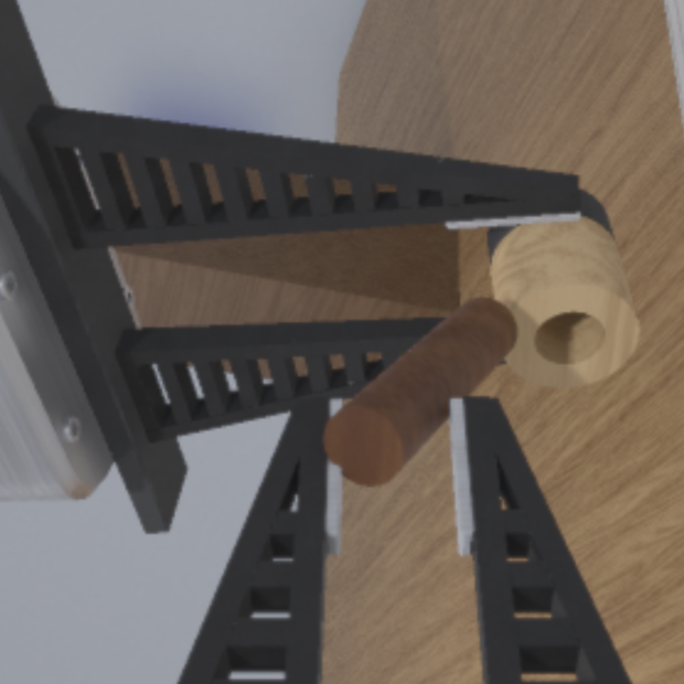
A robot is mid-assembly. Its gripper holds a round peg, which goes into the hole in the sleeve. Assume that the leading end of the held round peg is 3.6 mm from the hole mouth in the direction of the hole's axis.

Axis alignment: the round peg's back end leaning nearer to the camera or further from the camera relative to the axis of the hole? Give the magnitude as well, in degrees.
nearer, 25°
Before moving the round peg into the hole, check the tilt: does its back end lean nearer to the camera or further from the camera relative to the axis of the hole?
nearer
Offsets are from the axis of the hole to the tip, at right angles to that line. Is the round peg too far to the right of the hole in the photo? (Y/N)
N
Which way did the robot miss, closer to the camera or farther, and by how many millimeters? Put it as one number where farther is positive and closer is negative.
-7.9 mm
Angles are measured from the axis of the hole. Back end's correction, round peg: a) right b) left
a
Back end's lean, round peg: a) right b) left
b
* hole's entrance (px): [569, 338]
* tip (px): [485, 329]
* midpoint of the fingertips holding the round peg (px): [396, 409]
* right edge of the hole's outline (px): [605, 333]
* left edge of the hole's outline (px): [534, 344]
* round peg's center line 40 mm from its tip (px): [379, 431]
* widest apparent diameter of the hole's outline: 72 px
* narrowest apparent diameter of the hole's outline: 52 px
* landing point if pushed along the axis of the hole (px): [483, 313]
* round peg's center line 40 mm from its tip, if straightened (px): [510, 539]
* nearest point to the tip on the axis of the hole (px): [572, 354]
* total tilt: 32°
